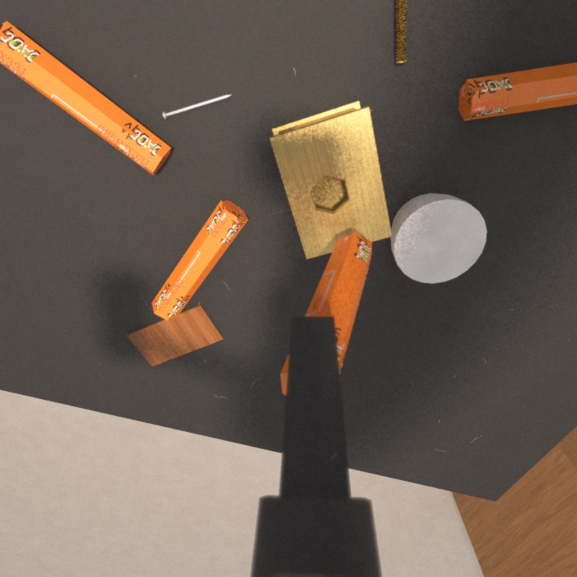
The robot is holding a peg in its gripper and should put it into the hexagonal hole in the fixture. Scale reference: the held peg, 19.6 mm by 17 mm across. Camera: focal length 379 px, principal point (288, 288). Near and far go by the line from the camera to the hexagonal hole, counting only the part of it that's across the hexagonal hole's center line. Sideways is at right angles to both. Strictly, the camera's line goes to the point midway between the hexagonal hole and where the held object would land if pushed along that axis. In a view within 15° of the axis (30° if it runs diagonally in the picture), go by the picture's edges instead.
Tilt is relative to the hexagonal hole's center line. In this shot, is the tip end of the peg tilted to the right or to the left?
It's tilted to the right.
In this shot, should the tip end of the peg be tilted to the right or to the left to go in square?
It should be tilted to the left.
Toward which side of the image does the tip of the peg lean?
Right
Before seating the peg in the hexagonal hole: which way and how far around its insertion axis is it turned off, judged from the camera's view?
clockwise 14°
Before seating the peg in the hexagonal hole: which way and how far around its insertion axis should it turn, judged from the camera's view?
counterclockwise 14°
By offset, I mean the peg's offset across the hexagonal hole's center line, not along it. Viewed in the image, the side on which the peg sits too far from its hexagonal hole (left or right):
Right
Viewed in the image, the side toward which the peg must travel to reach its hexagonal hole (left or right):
Left
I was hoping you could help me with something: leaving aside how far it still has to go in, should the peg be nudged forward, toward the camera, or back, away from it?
forward
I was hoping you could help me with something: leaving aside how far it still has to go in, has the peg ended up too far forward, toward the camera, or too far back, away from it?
back
